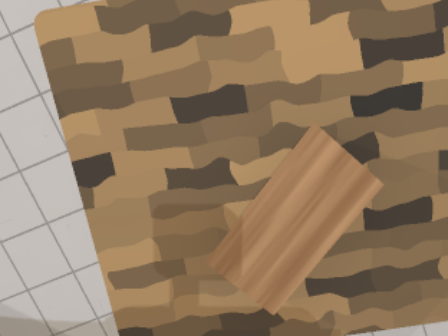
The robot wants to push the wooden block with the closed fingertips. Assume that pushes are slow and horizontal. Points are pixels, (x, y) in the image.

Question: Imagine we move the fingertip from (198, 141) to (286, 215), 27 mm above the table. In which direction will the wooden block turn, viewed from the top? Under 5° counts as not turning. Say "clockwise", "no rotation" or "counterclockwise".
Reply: no rotation
